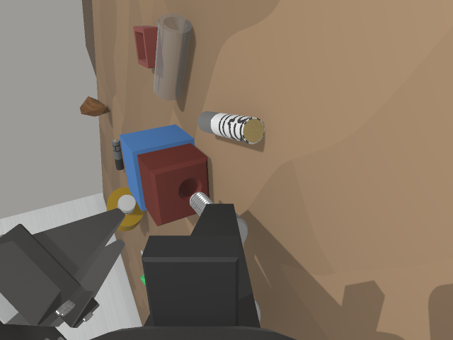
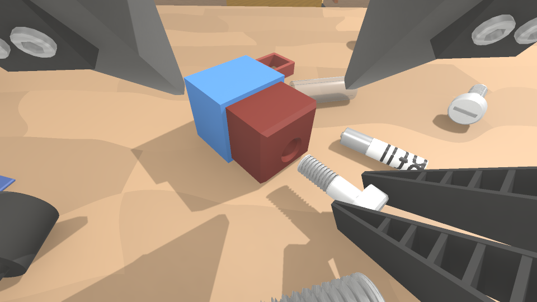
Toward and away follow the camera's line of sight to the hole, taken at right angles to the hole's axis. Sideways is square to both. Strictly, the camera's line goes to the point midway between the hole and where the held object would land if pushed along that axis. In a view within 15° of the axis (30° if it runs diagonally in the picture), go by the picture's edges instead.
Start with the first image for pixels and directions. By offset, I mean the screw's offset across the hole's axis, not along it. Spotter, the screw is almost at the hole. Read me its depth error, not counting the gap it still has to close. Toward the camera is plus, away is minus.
-1.6 mm
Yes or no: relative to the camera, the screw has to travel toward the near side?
Yes
